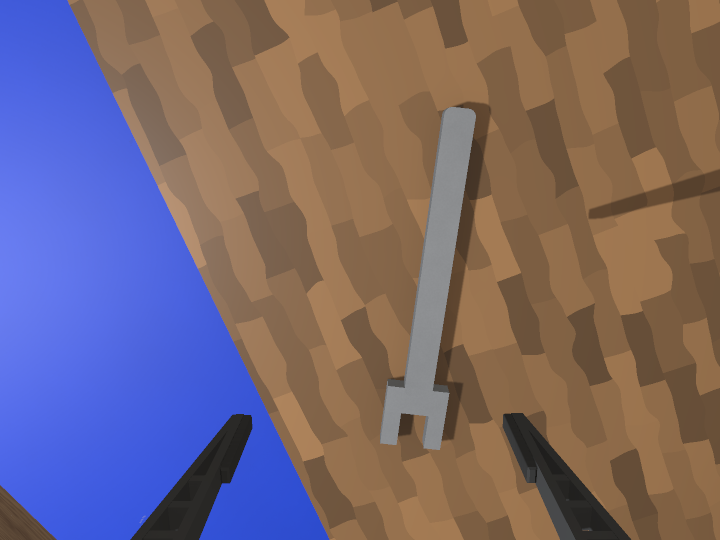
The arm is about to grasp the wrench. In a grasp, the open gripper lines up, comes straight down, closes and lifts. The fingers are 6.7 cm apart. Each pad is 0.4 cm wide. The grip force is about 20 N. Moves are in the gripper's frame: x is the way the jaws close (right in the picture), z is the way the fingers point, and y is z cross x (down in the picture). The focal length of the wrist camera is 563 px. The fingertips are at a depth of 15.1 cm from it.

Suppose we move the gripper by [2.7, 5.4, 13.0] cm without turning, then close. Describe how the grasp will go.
It's held firmly, and lifts cleanly.

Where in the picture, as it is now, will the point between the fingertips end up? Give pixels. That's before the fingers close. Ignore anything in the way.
[428, 388]

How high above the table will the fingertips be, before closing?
0.5 cm

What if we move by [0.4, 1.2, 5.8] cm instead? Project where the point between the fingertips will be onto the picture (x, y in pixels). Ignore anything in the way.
[388, 370]

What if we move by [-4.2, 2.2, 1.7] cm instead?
[242, 456]

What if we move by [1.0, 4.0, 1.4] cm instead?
[410, 515]

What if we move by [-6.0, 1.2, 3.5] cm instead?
[200, 401]

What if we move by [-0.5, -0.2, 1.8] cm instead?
[360, 383]

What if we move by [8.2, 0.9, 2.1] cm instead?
[646, 410]
